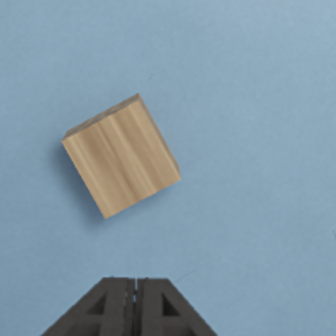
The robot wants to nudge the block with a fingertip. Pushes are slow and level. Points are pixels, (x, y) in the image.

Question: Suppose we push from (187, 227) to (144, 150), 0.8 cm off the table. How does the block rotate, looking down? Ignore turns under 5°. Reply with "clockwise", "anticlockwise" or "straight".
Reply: anticlockwise
